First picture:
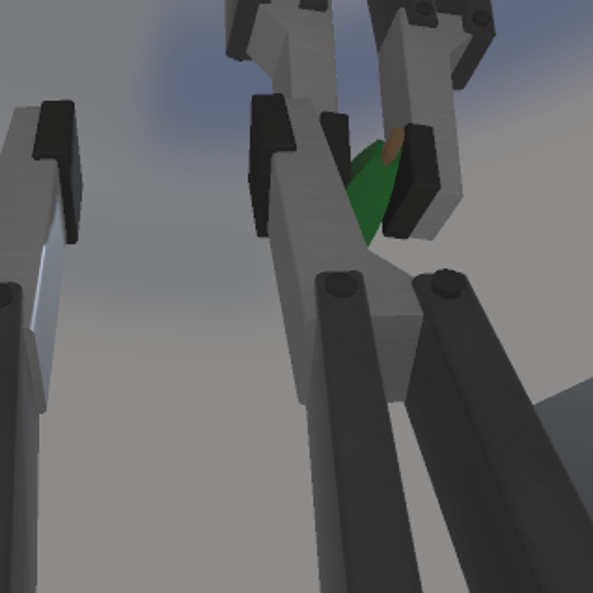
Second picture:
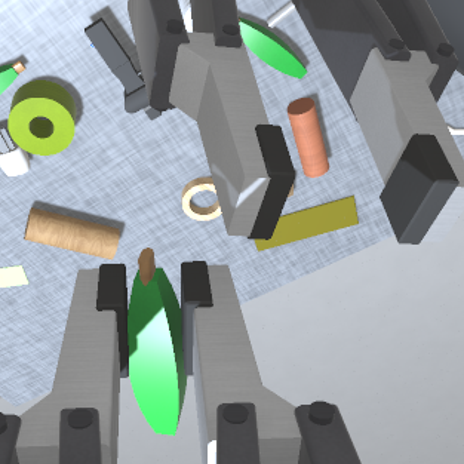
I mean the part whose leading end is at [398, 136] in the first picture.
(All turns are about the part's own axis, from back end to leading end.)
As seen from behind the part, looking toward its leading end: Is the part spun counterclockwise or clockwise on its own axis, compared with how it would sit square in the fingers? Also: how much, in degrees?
Counterclockwise, 15°
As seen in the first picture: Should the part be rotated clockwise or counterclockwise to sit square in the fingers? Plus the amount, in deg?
Counterclockwise, 15°
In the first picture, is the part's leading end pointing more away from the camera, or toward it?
Toward
